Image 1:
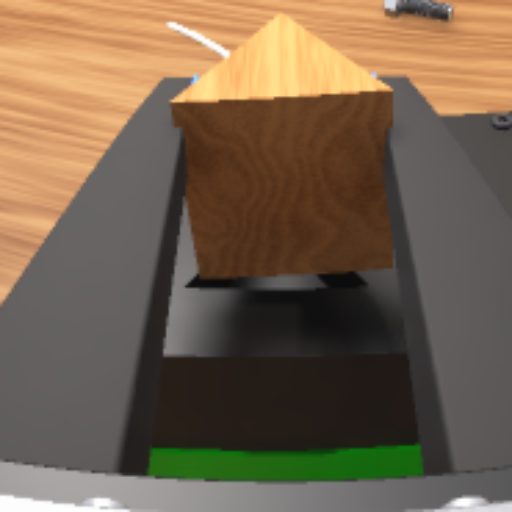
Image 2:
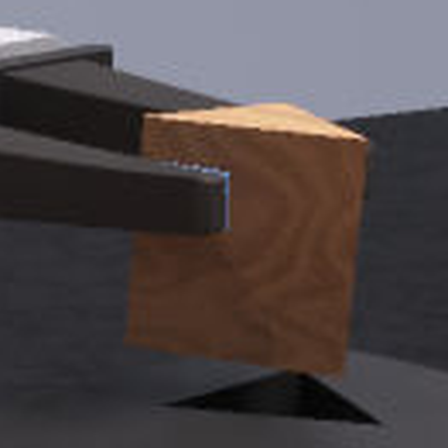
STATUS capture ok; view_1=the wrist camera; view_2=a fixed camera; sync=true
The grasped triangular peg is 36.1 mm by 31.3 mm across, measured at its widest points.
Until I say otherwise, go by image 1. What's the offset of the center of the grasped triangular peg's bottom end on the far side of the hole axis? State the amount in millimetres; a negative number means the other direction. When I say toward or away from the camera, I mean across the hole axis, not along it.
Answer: -4.9
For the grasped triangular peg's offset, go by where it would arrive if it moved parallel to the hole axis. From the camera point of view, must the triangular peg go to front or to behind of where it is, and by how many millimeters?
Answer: To behind, 4.9 mm
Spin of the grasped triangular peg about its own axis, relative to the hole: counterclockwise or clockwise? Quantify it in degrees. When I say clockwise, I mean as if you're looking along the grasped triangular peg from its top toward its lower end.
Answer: clockwise, 1°
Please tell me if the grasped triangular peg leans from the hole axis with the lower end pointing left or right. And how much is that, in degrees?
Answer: right, 4°
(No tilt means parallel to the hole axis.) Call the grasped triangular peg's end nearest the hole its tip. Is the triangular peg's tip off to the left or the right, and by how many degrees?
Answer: The right, 4°
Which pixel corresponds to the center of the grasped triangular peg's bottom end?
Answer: (295, 239)
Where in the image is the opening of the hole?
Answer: (276, 252)
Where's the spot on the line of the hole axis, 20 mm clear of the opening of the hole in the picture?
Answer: (275, 181)
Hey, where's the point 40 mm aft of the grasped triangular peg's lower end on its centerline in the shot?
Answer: (281, 67)
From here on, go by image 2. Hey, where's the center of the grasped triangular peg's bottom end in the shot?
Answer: (243, 348)
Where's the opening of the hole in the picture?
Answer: (280, 398)
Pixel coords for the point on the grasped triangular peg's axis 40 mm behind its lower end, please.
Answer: (264, 121)
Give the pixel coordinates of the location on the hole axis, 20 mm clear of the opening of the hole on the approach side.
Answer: (281, 286)
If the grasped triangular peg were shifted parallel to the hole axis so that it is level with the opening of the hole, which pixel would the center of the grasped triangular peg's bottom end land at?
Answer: (242, 397)
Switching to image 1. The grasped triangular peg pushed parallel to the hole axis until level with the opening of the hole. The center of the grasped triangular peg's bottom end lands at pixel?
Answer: (295, 268)
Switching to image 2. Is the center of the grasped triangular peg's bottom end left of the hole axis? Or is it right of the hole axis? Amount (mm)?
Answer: left, 6.2 mm
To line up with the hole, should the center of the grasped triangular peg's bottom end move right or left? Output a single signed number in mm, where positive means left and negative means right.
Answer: -6.2
